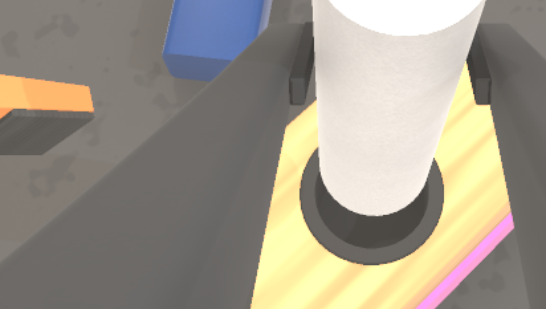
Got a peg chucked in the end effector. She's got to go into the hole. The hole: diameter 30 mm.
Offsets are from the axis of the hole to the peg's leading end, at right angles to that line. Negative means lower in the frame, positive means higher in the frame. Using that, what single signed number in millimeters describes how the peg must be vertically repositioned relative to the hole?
+4.1 mm
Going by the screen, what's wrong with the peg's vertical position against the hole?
It's low
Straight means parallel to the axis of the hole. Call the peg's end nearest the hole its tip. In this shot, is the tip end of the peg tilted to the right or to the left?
It's tilted to the left.
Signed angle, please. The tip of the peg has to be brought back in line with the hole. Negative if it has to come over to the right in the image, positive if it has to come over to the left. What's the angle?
-1.8°
